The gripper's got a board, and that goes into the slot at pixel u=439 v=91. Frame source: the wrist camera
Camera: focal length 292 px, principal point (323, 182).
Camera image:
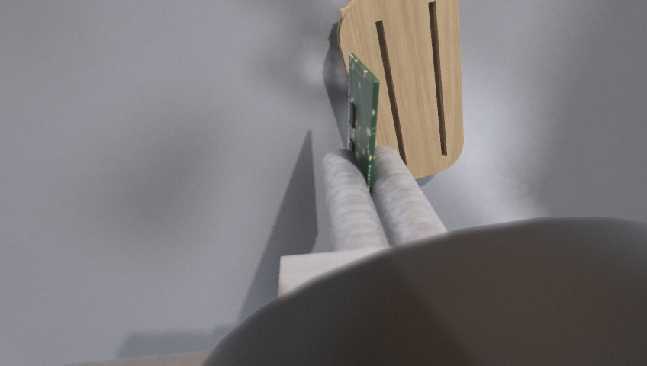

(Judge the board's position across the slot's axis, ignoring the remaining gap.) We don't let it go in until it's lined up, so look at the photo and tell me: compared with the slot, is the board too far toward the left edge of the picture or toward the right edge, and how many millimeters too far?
Toward the left edge, 40.6 mm
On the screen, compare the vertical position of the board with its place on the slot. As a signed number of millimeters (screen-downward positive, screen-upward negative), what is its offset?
+15.8 mm
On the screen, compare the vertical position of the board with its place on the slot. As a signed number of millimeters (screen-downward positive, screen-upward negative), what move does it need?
-15.8 mm
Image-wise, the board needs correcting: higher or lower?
Higher
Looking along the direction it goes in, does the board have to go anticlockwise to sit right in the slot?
Yes
